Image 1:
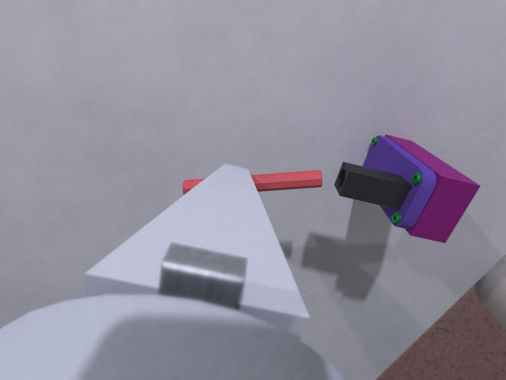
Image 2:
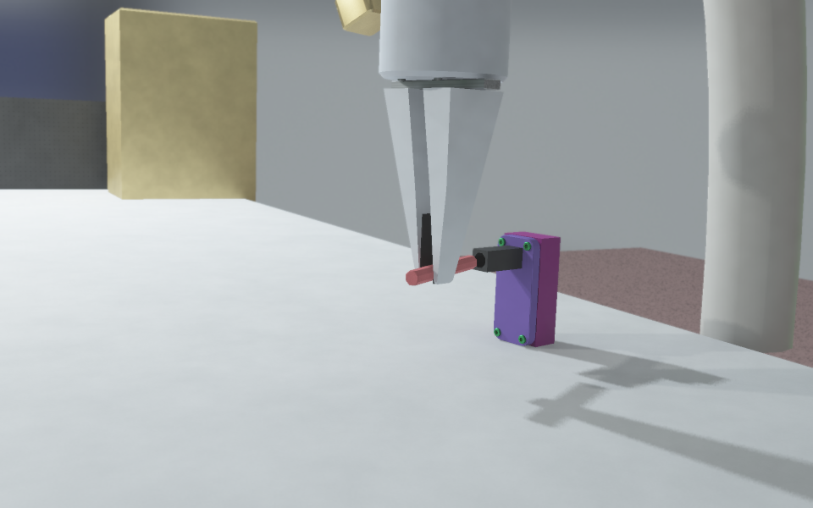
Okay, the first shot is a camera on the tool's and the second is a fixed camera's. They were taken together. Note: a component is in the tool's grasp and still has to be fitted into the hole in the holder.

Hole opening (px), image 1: x=341, y=178
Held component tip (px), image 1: x=321, y=178
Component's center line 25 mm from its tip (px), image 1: x=277, y=181
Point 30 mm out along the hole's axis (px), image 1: x=290, y=166
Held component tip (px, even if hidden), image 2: x=471, y=262
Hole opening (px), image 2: x=479, y=260
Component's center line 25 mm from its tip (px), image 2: x=454, y=266
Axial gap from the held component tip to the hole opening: 11 mm
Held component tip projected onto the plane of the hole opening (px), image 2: x=482, y=260
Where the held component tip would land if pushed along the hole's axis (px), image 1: x=339, y=182

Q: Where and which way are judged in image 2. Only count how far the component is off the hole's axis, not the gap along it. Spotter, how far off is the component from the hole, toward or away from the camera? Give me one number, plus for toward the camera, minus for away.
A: +3 mm

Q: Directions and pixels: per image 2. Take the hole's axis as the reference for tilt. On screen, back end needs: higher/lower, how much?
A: Higher, 4°

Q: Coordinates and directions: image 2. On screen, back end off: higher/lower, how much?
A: Lower, 4°

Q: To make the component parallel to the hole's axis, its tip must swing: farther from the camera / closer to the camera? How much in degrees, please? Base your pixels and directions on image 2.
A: 18° closer

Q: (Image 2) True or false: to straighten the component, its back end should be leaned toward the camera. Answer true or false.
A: false
